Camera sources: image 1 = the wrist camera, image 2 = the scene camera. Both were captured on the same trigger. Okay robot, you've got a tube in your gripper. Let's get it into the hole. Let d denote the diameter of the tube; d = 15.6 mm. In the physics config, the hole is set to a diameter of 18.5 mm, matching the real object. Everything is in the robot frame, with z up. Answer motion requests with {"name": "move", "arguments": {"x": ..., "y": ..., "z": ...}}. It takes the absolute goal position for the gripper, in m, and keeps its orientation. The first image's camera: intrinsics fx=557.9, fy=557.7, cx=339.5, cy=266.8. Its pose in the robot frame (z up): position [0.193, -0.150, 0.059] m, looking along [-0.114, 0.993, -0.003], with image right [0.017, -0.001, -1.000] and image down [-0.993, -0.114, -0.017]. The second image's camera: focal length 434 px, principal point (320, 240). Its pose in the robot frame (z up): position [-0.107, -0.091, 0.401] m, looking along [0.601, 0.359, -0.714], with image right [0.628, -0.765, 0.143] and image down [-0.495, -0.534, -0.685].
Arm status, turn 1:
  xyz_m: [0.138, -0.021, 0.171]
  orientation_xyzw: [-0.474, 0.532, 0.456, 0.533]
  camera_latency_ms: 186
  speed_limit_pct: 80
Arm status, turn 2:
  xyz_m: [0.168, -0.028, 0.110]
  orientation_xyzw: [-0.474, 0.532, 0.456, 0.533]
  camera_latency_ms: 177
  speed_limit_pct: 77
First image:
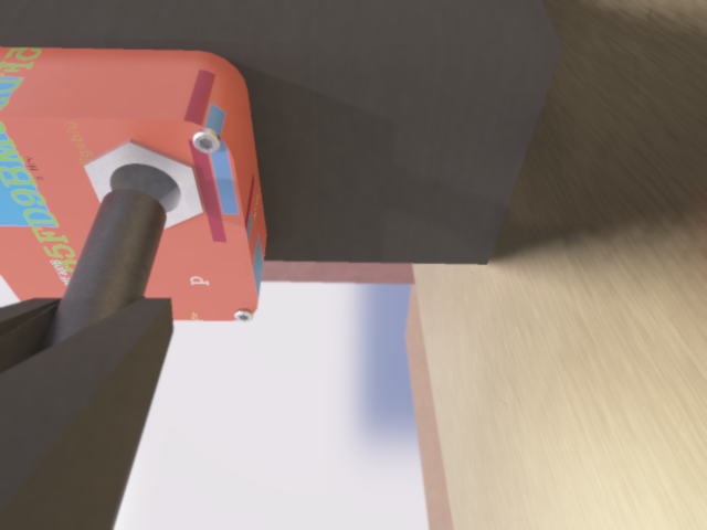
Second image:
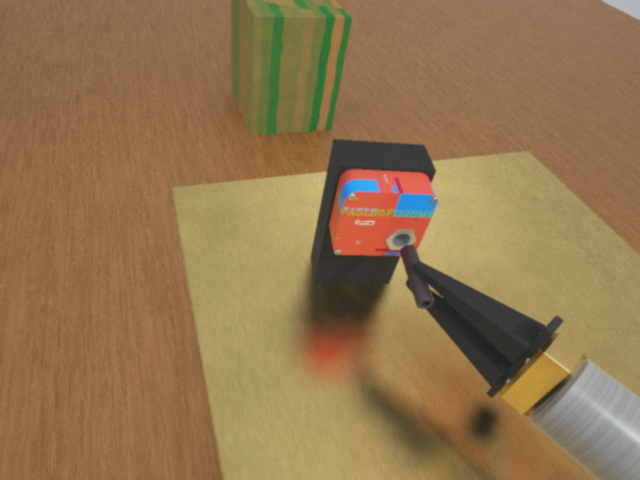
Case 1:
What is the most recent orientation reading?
[-0.474, 0.532, 0.456, 0.533]

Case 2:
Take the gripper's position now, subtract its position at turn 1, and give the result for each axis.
[0.030, -0.007, -0.061]

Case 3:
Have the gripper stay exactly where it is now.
{"name": "move", "arguments": {"x": 0.168, "y": -0.028, "z": 0.110}}

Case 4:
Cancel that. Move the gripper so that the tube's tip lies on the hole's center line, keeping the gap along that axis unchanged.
{"name": "move", "arguments": {"x": 0.165, "y": -0.025, "z": 0.111}}
